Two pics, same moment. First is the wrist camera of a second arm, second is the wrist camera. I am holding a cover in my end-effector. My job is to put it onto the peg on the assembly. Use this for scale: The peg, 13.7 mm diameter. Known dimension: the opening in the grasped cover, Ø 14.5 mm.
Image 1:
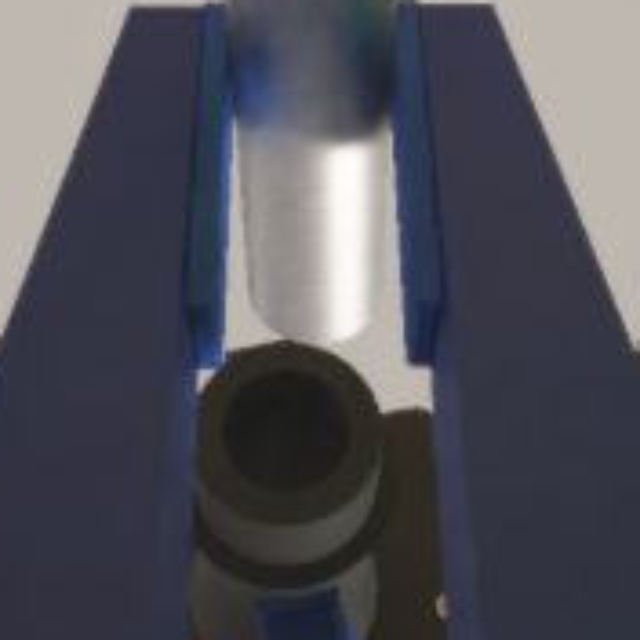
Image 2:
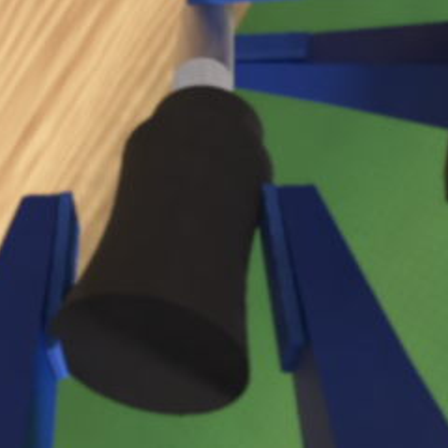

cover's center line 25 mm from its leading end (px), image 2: (182, 223)
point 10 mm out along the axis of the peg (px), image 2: (200, 111)
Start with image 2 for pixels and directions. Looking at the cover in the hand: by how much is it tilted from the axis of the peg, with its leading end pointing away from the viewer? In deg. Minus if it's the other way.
1
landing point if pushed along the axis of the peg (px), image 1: (280, 303)
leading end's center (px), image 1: (286, 428)
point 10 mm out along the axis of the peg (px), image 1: (316, 345)
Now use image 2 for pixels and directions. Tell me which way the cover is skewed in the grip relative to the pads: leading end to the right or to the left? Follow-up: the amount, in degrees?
right, 13°
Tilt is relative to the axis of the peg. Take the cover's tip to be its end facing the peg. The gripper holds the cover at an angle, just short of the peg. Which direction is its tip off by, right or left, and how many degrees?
Right, 7 degrees
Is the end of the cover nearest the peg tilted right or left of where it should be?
right
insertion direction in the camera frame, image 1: [-0.01, -0.74, -0.67]
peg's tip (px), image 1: (315, 286)
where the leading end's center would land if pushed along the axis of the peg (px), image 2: (209, 70)
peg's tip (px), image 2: (202, 85)
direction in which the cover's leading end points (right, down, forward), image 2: [0.23, -0.67, 0.71]
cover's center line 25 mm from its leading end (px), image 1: (284, 513)
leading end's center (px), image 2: (205, 134)
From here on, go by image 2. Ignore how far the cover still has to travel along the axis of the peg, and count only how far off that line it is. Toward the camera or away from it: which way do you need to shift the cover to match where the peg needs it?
Away
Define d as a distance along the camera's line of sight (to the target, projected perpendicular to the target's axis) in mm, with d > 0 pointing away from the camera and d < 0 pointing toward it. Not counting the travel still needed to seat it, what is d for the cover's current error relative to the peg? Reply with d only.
-3.9
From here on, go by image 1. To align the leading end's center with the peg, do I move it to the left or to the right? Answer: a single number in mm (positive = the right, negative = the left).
3.6
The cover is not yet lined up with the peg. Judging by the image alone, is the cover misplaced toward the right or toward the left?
Toward the left
